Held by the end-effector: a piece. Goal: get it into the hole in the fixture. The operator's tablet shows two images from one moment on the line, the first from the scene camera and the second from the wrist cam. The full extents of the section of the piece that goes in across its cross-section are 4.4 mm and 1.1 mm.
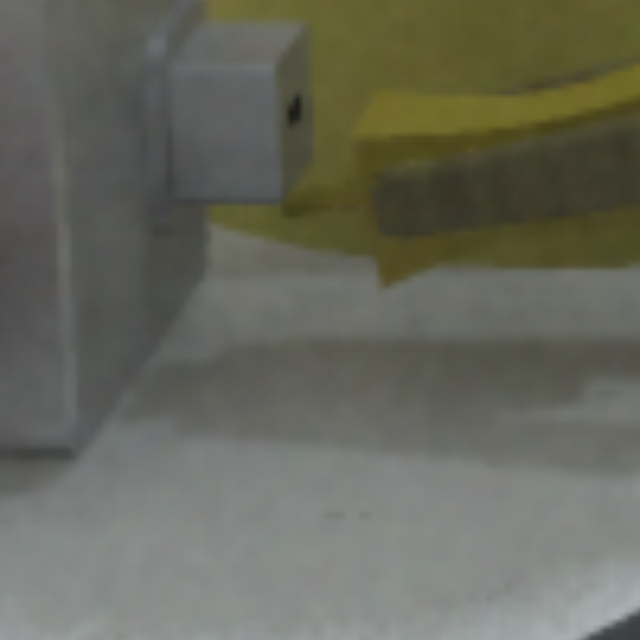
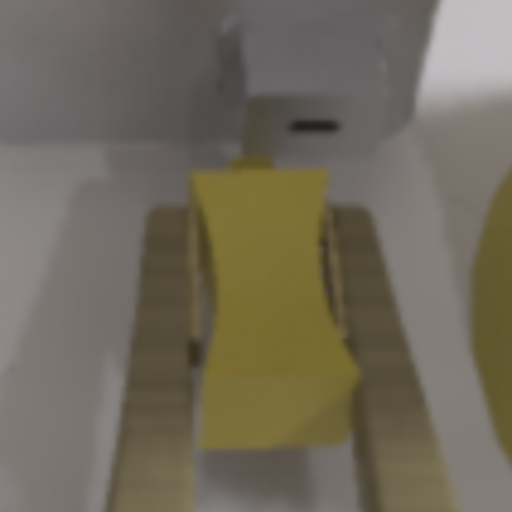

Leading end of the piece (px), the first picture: [288, 204]
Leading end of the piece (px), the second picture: [251, 160]
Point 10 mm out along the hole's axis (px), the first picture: [436, 111]

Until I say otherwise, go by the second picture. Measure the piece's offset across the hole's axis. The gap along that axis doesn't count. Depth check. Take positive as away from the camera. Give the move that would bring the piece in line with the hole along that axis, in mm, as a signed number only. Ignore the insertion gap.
-4.3

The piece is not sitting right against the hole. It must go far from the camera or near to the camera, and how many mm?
Near to the camera, by 4.3 mm.

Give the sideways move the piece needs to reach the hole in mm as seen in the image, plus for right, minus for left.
+6.3 mm

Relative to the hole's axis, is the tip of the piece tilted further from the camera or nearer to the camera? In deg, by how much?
8.8° further

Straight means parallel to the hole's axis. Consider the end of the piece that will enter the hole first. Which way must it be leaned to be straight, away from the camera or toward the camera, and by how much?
Toward the camera, 8.8°
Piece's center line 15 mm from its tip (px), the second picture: [263, 278]
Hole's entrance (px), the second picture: [313, 127]
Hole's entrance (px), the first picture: [295, 111]
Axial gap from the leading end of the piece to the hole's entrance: 0.03 cm

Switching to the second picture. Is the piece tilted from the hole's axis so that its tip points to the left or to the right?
Left
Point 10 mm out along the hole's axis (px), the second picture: [322, 214]
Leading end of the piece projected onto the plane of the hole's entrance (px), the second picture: [251, 158]
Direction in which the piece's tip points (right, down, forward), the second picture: [-0.02, -0.73, 0.69]
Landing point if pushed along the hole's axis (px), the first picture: [284, 204]
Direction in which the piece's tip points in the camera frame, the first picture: [-0.98, 0.17, 0.13]

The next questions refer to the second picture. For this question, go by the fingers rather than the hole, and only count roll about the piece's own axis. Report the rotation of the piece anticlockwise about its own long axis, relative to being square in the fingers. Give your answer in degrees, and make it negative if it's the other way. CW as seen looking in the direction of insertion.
0.2
